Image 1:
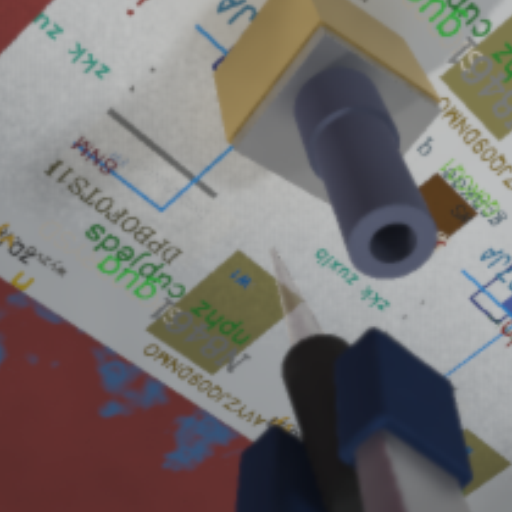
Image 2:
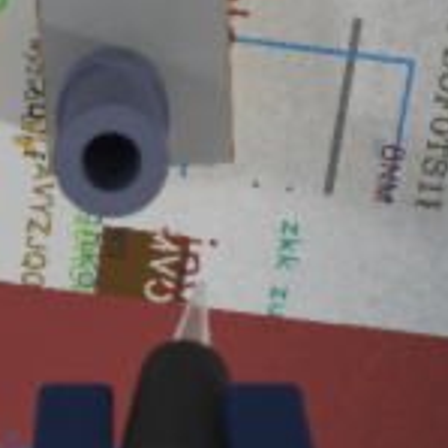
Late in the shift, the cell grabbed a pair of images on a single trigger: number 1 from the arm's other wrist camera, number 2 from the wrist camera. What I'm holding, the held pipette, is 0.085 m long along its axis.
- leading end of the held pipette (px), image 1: [272, 250]
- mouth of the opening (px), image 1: [393, 243]
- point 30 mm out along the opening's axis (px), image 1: [425, 321]
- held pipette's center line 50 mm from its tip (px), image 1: [321, 374]
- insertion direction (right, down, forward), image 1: [-0.16, -0.55, 0.82]
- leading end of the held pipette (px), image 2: [201, 282]
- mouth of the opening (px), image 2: [111, 162]
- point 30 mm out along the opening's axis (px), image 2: [109, 200]
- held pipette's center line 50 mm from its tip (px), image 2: [183, 390]
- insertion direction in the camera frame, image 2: [0.00, -0.24, 0.97]
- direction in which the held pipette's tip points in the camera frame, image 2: [0.12, -0.26, 0.96]
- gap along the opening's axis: 1.1 mm
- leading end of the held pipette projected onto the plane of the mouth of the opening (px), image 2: [201, 281]
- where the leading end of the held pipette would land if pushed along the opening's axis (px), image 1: [272, 247]
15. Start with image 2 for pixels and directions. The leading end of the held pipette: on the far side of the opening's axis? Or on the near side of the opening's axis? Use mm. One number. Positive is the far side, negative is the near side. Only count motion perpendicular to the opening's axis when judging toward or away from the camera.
25.5
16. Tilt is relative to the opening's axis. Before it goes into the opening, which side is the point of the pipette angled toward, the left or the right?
It's angled toward the right.
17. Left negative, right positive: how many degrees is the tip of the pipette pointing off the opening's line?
7°
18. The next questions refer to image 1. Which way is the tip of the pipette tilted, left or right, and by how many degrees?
Left, 5 degrees
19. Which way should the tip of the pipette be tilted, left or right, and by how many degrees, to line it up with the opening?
Right, 5 degrees
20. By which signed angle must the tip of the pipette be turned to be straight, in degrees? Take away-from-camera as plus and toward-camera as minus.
-5°
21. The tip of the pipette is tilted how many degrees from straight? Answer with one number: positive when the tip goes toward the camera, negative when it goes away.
-5°
